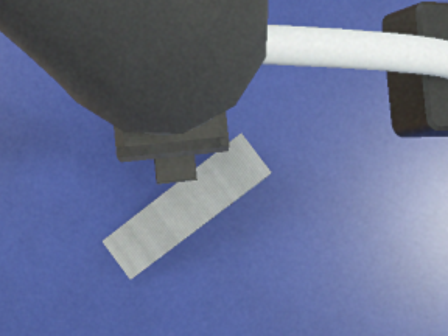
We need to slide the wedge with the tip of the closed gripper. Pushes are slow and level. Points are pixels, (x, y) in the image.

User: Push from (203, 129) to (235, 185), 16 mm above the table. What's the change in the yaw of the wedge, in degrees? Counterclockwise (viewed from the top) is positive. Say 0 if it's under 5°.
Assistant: -31
